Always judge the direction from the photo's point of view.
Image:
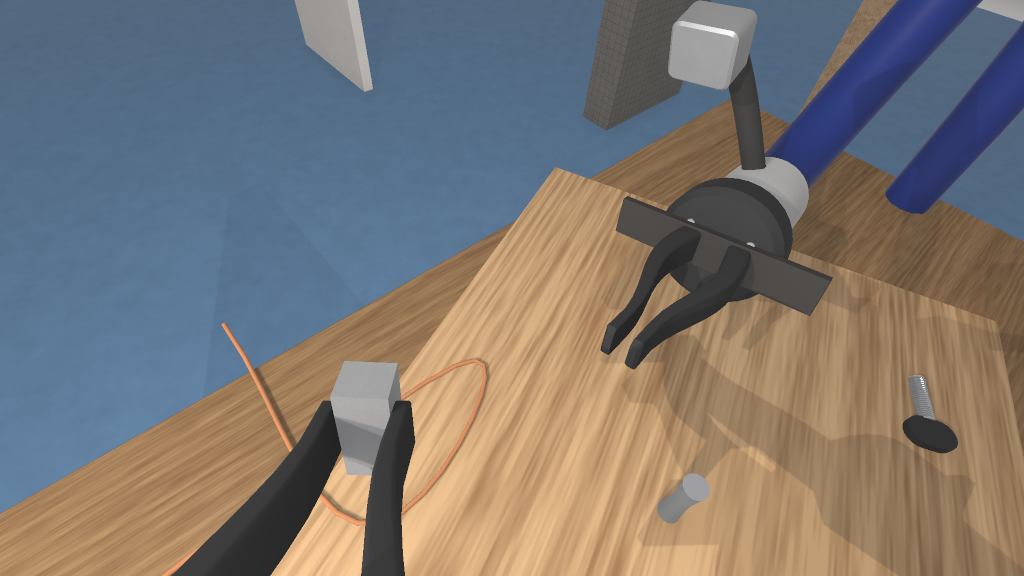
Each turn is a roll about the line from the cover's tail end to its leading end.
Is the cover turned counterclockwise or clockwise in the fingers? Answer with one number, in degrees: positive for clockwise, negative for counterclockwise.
3.6
